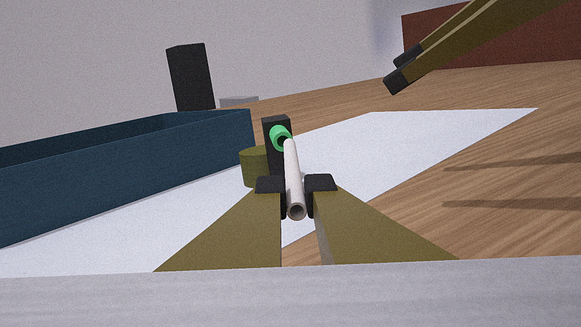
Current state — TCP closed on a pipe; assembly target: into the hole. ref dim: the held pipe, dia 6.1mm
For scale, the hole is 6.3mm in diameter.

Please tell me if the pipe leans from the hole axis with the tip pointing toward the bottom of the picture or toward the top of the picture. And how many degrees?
up, 2°
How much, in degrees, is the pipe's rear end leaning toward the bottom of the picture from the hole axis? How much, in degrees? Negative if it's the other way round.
2
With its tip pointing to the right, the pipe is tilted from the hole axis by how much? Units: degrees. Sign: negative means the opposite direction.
5
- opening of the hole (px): [283, 141]
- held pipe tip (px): [289, 144]
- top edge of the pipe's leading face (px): [289, 138]
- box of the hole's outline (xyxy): [277, 135, 289, 147]
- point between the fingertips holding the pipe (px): [294, 187]
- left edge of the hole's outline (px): [277, 141]
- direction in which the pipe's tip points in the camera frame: [-0.03, -0.24, 0.97]
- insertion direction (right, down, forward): [-0.12, -0.20, 0.97]
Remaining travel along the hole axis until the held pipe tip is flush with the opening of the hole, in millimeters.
Can't tell exactly when looking along the axis: about 6 to 31 mm. A look from the side would settle it.
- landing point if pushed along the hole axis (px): [287, 140]
